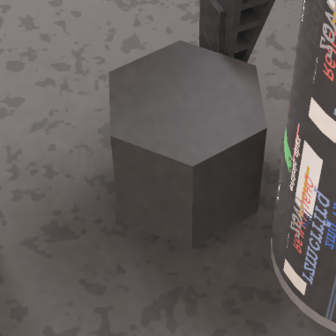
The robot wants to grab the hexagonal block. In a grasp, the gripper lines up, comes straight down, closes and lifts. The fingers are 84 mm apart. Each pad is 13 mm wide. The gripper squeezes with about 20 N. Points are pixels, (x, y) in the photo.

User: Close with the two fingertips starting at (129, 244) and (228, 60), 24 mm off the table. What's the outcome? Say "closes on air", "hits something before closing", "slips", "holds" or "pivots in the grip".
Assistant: holds
